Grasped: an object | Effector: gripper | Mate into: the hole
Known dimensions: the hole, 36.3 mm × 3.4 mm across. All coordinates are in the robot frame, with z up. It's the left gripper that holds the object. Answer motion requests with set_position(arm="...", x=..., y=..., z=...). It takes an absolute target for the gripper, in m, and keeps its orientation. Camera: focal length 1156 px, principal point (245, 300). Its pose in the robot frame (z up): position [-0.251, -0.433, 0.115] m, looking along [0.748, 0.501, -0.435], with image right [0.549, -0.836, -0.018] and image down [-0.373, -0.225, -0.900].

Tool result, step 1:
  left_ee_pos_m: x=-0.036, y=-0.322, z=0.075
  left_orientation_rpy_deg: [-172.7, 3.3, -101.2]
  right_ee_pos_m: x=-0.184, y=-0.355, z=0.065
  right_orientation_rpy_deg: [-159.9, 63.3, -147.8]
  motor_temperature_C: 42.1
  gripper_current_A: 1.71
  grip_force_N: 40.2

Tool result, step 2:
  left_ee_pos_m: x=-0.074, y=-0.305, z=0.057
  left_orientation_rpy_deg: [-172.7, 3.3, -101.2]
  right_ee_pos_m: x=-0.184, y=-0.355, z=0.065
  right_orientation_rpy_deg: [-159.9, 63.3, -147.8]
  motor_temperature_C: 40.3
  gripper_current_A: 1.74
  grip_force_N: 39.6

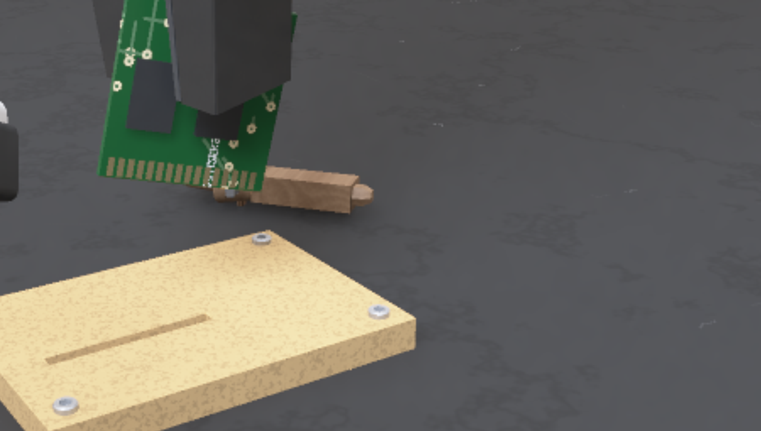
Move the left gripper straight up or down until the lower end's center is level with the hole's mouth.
set_position(arm="left", x=-0.074, y=-0.305, z=0.027)
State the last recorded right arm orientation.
[-159.9, 63.3, -147.8]
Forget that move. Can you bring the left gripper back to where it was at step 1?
set_position(arm="left", x=-0.036, y=-0.322, z=0.075)
